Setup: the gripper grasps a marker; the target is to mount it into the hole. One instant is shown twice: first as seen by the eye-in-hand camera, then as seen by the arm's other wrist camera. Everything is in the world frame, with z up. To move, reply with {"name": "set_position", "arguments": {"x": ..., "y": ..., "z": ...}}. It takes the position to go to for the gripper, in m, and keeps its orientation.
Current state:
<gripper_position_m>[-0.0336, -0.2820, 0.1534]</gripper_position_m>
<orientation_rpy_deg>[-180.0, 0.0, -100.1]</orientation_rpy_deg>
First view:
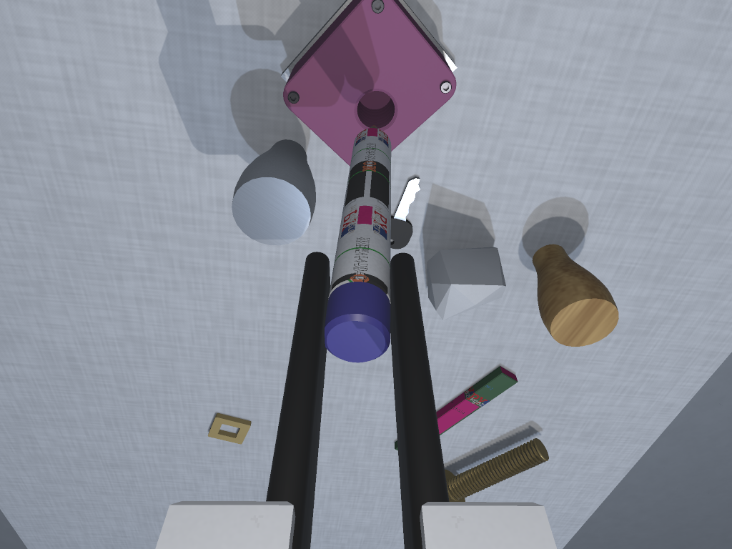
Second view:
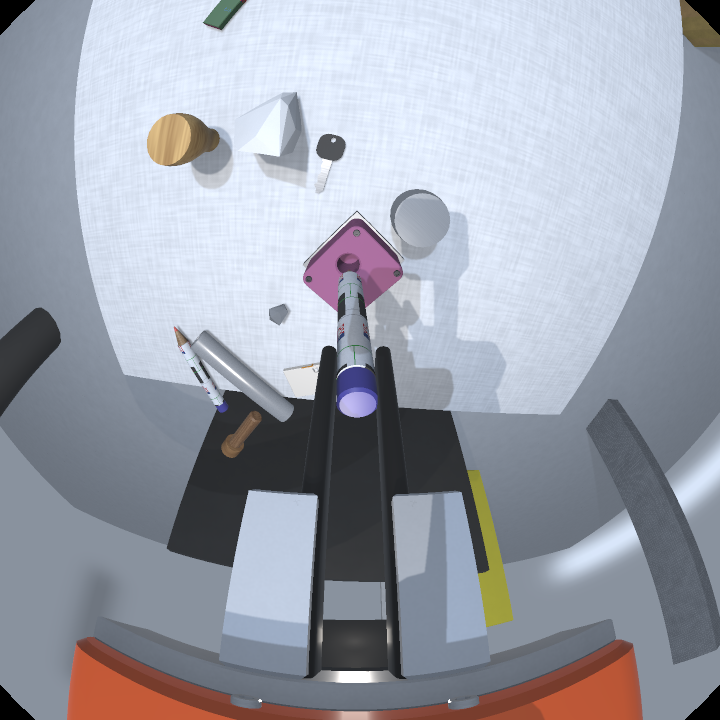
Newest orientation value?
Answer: [-180.0, 0.0, -100.1]
